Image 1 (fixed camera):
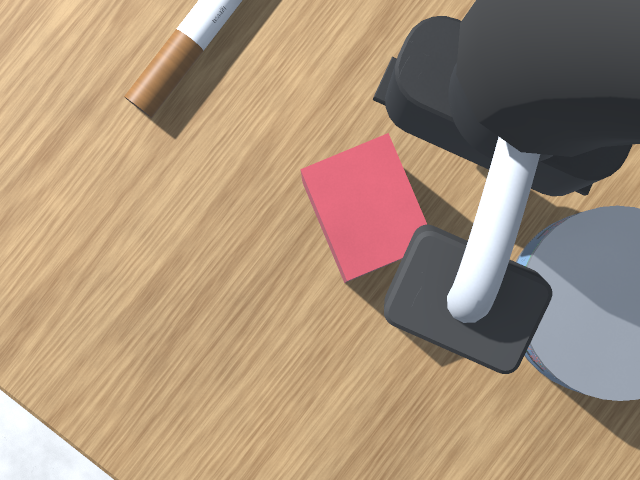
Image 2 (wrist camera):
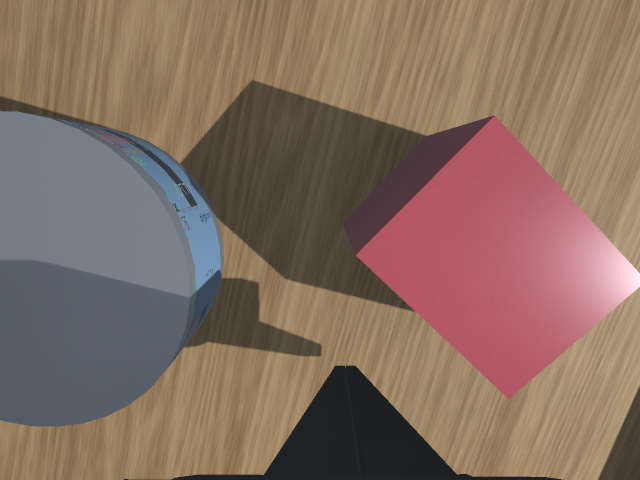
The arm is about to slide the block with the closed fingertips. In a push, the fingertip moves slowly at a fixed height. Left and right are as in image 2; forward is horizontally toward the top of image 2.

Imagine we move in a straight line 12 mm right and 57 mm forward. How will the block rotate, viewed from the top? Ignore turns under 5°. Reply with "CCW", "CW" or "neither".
CW

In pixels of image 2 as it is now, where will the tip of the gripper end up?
(386, 208)

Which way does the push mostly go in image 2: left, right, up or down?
up

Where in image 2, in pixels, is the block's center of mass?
(461, 246)

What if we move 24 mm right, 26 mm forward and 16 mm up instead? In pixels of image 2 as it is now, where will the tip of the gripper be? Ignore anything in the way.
(432, 320)

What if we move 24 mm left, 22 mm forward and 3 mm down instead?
(276, 309)

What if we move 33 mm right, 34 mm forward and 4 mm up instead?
(450, 281)

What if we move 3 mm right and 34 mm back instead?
(352, 455)

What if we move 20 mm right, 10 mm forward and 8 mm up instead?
(408, 357)

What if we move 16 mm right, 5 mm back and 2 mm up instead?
(390, 387)
